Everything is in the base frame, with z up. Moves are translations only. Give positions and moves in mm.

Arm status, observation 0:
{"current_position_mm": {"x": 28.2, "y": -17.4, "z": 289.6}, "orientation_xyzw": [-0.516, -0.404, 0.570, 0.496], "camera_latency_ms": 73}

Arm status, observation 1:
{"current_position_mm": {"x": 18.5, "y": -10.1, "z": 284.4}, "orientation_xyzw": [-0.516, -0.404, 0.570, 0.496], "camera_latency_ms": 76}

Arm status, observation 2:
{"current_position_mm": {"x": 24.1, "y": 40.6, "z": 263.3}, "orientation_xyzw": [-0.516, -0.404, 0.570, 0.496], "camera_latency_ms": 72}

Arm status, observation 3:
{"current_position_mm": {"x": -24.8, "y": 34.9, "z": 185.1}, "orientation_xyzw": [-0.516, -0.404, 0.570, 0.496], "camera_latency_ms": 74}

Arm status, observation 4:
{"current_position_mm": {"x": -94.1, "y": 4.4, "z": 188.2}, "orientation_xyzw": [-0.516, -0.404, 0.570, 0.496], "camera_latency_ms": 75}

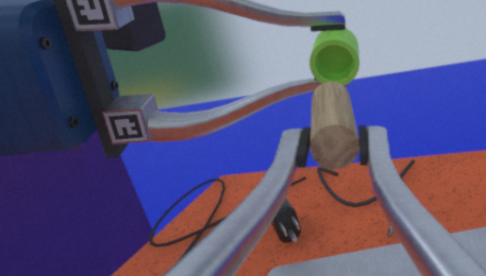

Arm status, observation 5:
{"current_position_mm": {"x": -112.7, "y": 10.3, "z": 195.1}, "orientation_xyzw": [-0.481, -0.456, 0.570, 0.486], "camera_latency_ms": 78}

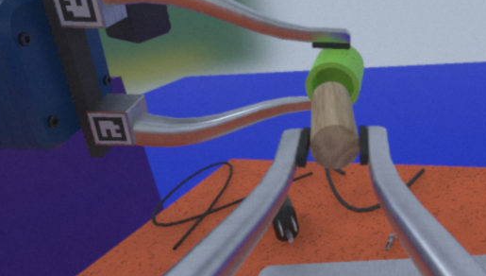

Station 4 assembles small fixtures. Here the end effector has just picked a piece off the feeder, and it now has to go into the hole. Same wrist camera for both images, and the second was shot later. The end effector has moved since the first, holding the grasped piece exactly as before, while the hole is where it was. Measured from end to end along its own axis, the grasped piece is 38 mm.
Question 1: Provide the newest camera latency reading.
78 ms
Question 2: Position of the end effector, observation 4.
{"x": -94.1, "y": 4.4, "z": 188.2}
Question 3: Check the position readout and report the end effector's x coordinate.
-112.7
